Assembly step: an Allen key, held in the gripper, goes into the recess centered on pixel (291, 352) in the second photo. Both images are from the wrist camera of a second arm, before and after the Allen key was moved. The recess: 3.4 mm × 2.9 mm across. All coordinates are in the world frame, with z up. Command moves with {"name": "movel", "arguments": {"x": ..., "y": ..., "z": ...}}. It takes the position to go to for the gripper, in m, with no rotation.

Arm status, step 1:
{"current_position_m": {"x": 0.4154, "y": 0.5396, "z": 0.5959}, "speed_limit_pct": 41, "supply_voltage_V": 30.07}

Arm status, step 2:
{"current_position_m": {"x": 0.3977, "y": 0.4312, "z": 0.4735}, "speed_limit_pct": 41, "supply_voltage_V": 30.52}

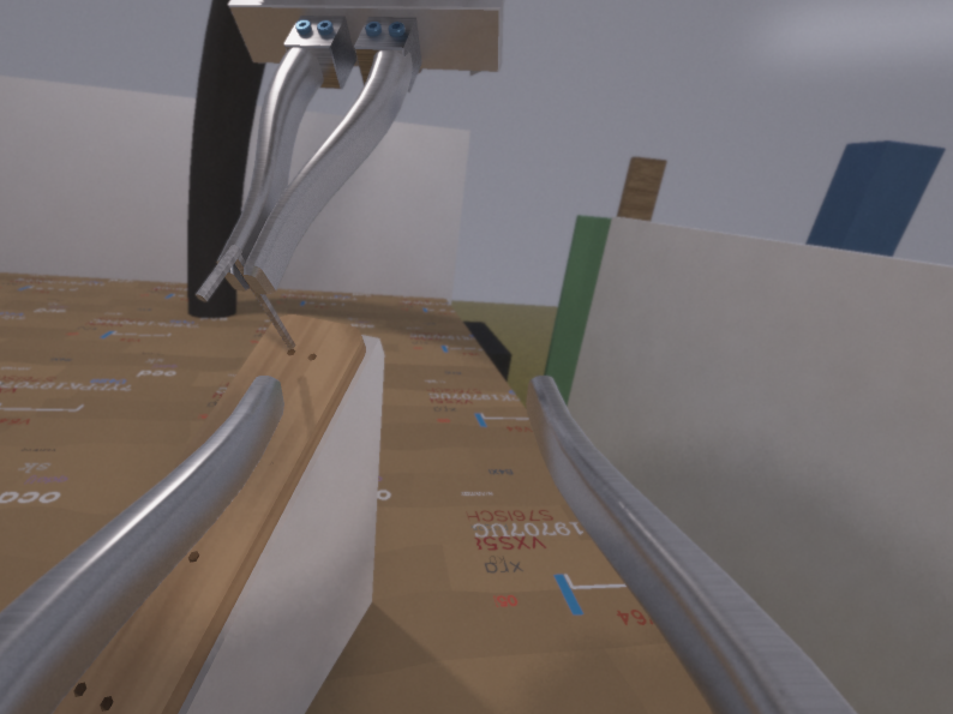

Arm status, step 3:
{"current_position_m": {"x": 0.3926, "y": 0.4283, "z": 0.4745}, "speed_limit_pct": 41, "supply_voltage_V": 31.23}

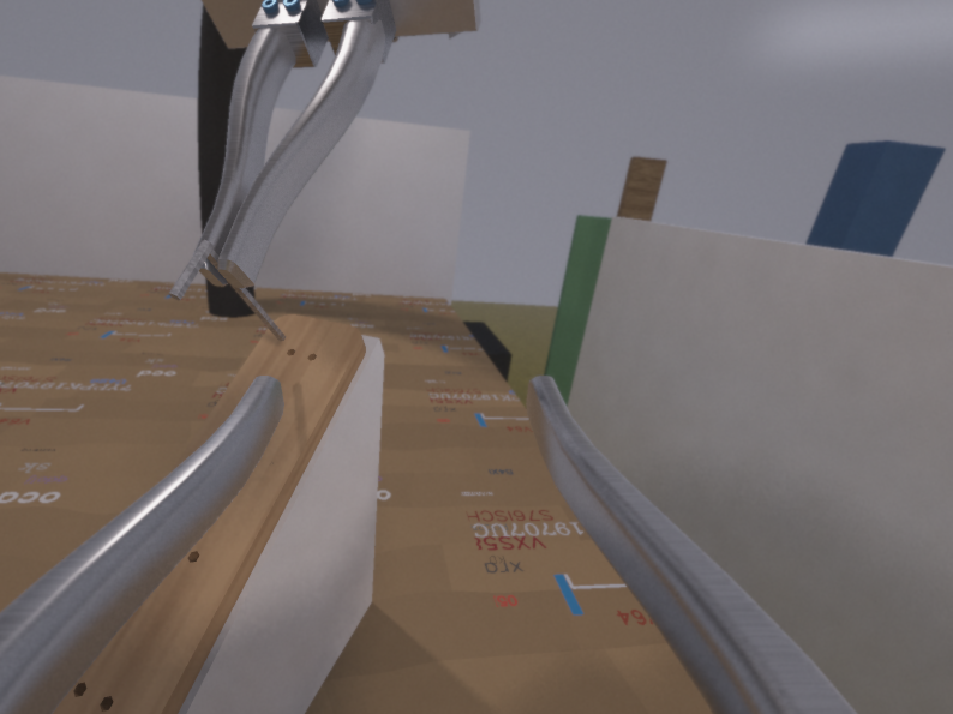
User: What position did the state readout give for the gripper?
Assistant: {"x": 0.3926, "y": 0.4283, "z": 0.4745}
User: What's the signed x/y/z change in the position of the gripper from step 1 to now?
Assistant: {"x": -0.0228, "y": -0.1113, "z": -0.1214}
